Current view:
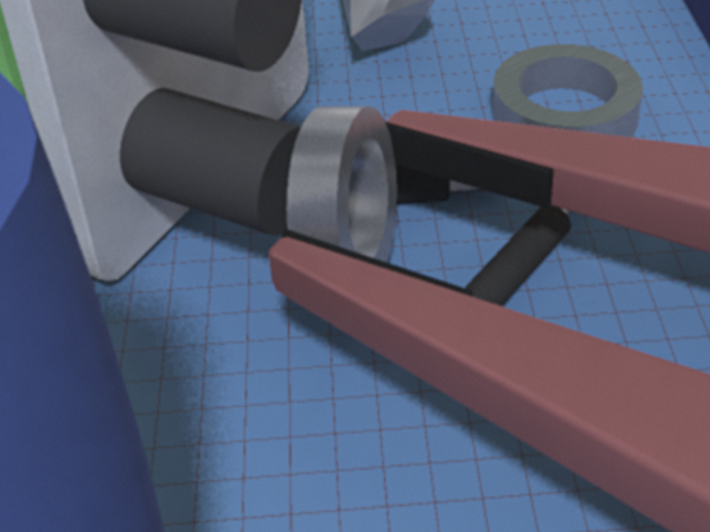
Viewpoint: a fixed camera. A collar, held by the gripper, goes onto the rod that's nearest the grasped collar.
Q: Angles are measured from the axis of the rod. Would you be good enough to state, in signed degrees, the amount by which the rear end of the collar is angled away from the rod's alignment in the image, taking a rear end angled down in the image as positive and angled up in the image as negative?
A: -15°

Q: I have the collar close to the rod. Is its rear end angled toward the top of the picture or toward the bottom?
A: Top

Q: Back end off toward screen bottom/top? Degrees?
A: Toward screen top, 15°

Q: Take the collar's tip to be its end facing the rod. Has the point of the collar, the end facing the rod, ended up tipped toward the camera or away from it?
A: Toward the camera

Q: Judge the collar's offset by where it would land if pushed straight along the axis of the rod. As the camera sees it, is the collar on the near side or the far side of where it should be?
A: the far side

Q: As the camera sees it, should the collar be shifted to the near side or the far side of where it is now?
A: the near side

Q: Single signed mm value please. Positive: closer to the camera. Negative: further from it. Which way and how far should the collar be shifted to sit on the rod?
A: 1.2

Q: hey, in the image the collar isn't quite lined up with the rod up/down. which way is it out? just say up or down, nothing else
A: down

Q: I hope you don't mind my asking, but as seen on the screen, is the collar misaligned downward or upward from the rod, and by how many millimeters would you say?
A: Downward, 1.2 mm

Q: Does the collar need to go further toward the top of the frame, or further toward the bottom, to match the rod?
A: Further toward the top
